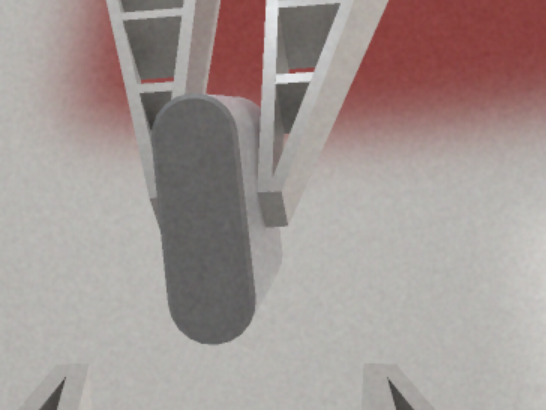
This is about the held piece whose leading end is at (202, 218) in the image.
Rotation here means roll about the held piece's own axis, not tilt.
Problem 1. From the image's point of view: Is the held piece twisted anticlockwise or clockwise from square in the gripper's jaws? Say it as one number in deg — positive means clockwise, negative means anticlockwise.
-3
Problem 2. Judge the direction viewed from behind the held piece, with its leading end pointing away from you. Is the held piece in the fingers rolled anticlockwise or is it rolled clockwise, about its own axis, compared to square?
Clockwise
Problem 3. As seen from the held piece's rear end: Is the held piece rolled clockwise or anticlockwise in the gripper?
Clockwise
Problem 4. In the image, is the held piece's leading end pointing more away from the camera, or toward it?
Toward
